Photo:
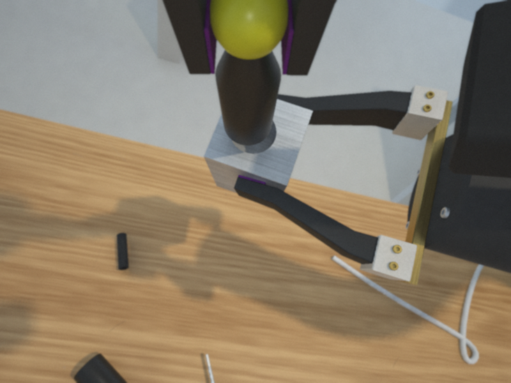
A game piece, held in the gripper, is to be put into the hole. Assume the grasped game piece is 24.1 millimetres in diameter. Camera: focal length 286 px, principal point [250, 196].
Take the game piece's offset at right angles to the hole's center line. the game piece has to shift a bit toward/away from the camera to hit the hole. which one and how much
toward, 0.9 mm
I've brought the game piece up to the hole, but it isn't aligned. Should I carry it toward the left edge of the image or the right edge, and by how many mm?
The right edge, 2.9 mm
